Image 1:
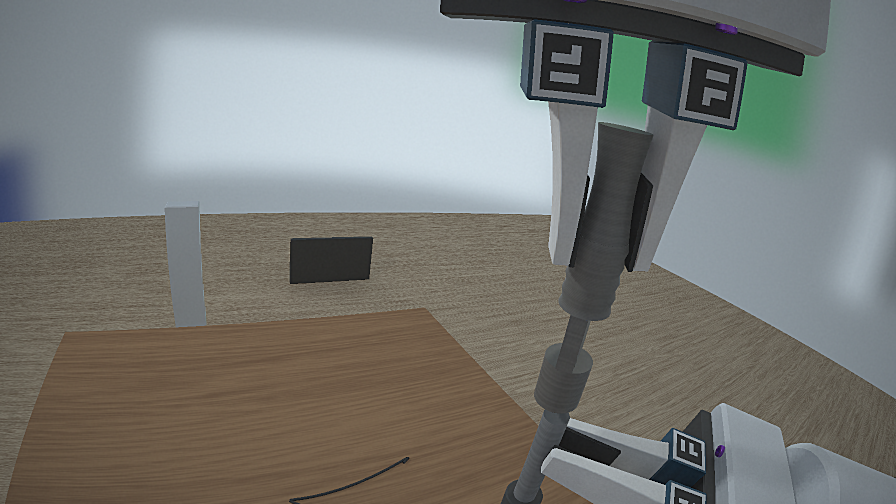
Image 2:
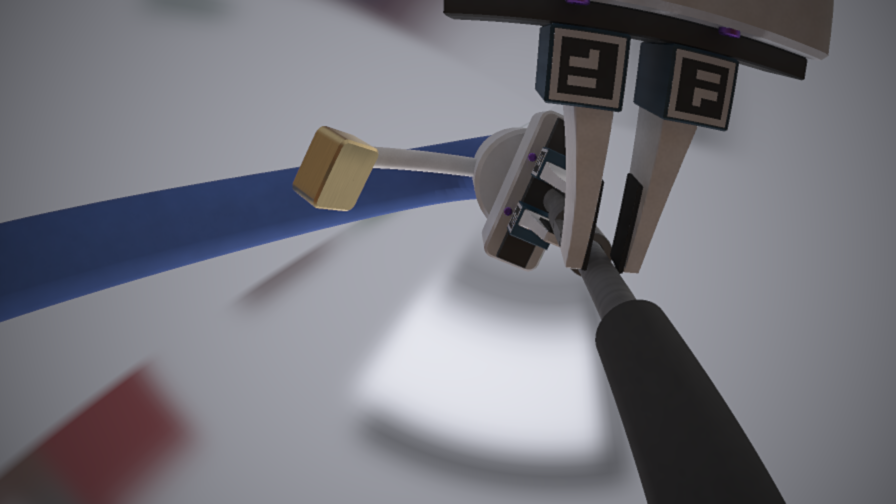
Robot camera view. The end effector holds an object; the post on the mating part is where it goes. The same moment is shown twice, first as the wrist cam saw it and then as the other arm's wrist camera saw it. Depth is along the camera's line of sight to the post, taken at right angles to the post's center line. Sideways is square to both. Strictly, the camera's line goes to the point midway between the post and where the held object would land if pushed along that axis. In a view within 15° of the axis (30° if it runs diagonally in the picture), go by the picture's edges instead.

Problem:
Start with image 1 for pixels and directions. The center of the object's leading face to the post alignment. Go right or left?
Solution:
right

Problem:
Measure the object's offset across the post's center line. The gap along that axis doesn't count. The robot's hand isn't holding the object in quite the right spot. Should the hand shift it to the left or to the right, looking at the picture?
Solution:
It should shift it to the right.

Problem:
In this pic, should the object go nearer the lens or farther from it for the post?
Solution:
Nearer

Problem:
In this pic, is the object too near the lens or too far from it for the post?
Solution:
Too far

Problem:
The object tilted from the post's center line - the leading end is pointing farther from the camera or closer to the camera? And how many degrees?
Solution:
1 deg closer

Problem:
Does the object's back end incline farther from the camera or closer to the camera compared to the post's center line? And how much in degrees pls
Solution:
1 deg farther

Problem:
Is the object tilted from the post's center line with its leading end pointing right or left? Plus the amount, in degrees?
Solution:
1 deg right

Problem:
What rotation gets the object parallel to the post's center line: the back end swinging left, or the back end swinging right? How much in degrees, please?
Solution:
1 deg right

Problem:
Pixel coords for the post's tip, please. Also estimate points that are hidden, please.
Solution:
(556, 415)

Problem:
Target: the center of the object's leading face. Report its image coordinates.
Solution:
(556, 397)

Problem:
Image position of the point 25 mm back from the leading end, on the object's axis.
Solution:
(575, 337)

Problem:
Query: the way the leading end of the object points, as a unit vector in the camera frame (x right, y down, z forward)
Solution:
[-0.10, 0.91, 0.41]

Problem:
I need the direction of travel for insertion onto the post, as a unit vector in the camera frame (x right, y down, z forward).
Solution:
[-0.10, 0.90, 0.43]

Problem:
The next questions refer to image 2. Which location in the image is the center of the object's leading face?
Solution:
(590, 255)

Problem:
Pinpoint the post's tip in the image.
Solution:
(587, 254)

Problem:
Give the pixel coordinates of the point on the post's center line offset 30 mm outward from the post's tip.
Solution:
(571, 227)

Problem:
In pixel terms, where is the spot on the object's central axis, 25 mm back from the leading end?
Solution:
(577, 234)

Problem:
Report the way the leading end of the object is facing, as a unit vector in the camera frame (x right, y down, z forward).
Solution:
[-0.12, 0.31, -0.94]

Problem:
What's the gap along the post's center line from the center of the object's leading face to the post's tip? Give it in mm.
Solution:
5.4 mm

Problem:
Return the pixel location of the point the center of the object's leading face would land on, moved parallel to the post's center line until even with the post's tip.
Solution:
(593, 261)

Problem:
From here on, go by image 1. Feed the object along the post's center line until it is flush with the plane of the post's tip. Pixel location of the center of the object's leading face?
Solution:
(552, 408)

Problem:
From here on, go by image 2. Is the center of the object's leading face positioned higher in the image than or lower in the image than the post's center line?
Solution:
lower
